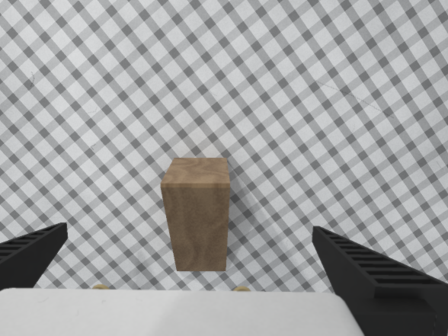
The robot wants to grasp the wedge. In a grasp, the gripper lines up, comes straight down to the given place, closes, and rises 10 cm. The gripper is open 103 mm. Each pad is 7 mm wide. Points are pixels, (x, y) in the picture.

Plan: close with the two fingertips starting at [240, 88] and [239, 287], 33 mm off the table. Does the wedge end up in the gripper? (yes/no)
no
